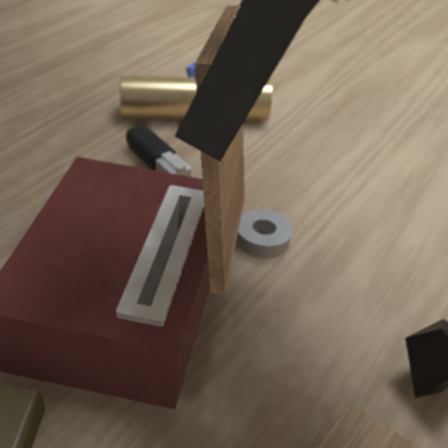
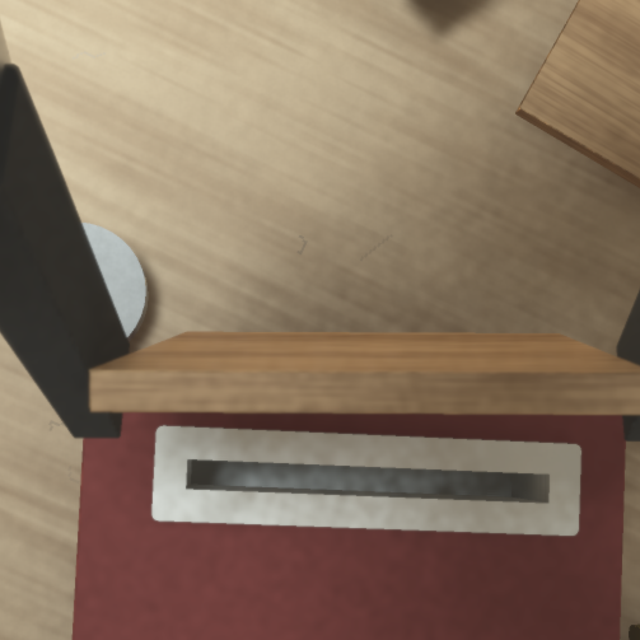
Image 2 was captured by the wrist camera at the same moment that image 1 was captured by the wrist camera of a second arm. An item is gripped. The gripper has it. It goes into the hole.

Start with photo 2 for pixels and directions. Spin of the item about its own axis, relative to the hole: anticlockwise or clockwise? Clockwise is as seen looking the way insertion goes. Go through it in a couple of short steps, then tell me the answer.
Across its leading end, its midline runs from (186, 345) to (558, 347)
Matched to the hole, that would run from (187, 336) to (558, 355)
So it's rolled about 3° anticlockwise
So: anticlockwise
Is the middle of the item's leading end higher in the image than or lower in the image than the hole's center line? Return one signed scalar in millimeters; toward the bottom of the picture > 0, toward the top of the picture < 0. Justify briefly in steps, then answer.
Leading end at (372, 346), hole at (370, 481)
Gap along the axis ≈ 5.9 mm
Pushed straight in, it lands at (368, 349)
Its miss has a component of 132.5 px toward the top of the picture
Scale that way ≈ 6.02 px/mm
Offset = 132.5 / 6.02 = 22.0 mm
So: -22.0
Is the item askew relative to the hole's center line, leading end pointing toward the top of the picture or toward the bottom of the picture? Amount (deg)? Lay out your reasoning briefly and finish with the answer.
Leading end at (372, 346)
50 mm back along its center line: (372, 375)
If it were straight, that would be at (421, 312)
The difference has a component of 62.5 px toward the bottom of the picture
At about 8.2 px/mm, that's 62.5 / 8.2 = 7.6 mm
Its rear end leans asin(7.6 / 50) = 9° that way, so its leading end points toward the top of the picture
So: up, 9°
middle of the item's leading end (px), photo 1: (229, 241)
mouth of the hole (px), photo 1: (166, 244)
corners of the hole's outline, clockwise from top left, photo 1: (179, 194), (191, 197), (151, 306), (136, 303)
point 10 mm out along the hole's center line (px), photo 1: (167, 223)
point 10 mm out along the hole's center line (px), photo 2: (378, 483)
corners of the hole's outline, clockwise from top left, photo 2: (187, 459), (549, 474), (548, 503), (185, 489)
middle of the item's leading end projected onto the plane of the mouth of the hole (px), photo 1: (228, 253)
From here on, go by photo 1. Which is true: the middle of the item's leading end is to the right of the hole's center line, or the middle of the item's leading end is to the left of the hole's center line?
right
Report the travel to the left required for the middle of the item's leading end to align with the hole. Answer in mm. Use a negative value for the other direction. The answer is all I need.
21.9
